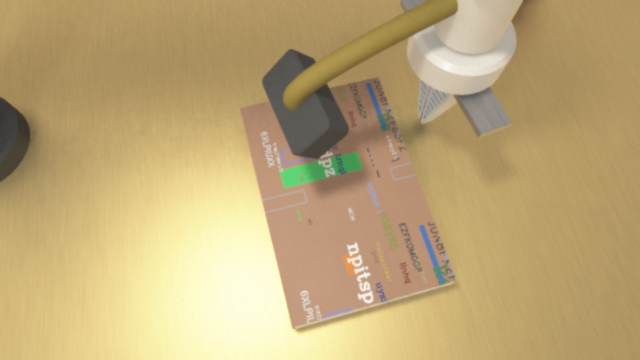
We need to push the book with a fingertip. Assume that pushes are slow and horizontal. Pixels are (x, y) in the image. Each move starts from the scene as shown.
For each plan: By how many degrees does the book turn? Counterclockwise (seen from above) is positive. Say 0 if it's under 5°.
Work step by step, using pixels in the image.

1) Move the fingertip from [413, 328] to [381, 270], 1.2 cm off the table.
Center of mass: [339, 192]
Looking along the push, its line passes 0.2 cm left of the center of mass.
That leaves almost no lever to turn it.
Answer: 0

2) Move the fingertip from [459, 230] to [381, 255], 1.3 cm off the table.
Center of mass: [339, 192]
Looking along the push, its line passes 6.0 cm left of the center of mass.
Pushing on the left turns it clockwise.
Answer: -21

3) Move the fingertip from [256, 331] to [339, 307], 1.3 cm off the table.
Center of mass: [339, 192]
Looking along the push, its line passes 8.8 cm right of the center of mass.
Pushing on the right turns it counterclockwise.
Answer: 16

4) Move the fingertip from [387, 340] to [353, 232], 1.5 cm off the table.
Center of mass: [339, 192]
Looking along the push, its line passes 0.1 cm right of the center of mass.
That leaves almost no lever to turn it.
Answer: 0

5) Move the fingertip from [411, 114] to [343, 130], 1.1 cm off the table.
Center of mass: [339, 192]
Looking along the push, its line passes 5.3 cm right of the center of mass.
Pushing on the right turns it counterclockwise.
Answer: 20

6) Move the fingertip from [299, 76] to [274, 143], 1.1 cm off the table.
Center of mass: [339, 192]
Looking along the push, its line passes 6.5 cm right of the center of mass.
Pushing on the right turns it counterclockwise.
Answer: 18
